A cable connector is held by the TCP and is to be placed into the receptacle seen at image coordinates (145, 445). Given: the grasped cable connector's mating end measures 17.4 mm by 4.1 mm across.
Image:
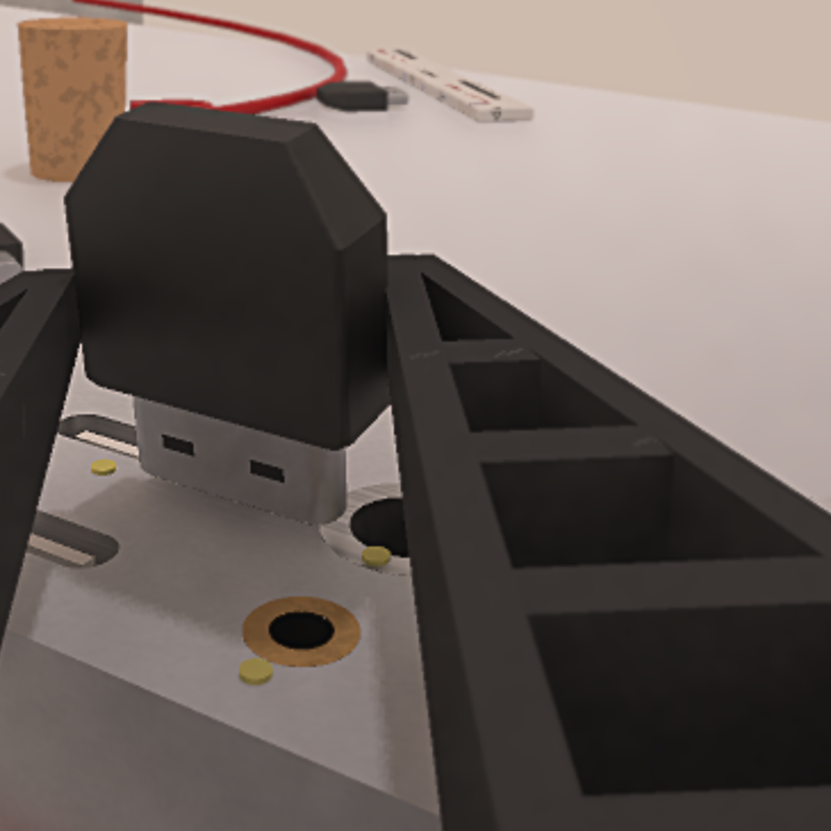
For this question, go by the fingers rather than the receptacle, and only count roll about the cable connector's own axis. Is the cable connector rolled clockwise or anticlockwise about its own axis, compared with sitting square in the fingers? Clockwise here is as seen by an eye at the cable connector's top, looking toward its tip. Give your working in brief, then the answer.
Across its tip, its midline runs from (147, 457) to (342, 516)
Square in the fingers, that would run from (124, 490) to (356, 481)
So it's rolled about 30° clockwise
Answer: clockwise
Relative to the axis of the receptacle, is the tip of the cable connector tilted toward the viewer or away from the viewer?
away
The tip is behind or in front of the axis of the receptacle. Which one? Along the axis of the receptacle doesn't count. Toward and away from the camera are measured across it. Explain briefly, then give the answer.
Tip at (240, 486), receptacle at (145, 445)
Gap along the axis ≈ 1.7 mm
Pushed straight in, it lands at (240, 506)
Its miss has a component of 64.3 px toward the viewer
Scale that way ≈ 5.98 px/mm
Offset = 64.3 / 5.98 = 10.8 mm
Answer: in front
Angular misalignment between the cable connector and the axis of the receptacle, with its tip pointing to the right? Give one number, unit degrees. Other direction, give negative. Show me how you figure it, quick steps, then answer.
Tip at (240, 486)
20 mm back along its center line: (222, 237)
If it were straight, that would be at (241, 226)
The difference has a component of 20.5 px to the left
At about 14.51 px/mm, that's 20.5 / 14.51 = 1.4 mm
Its top leans asin(1.4 / 20) = 4° that way, so its tip points to the right
Answer: +4
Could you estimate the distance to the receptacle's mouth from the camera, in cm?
10.4 cm
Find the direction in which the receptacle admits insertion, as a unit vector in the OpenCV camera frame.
[-0.02, 0.97, 0.26]
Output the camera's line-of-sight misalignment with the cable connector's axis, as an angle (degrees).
56 degrees
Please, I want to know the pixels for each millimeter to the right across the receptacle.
12.3
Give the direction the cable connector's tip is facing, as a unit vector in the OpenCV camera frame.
[0.04, 0.93, 0.37]
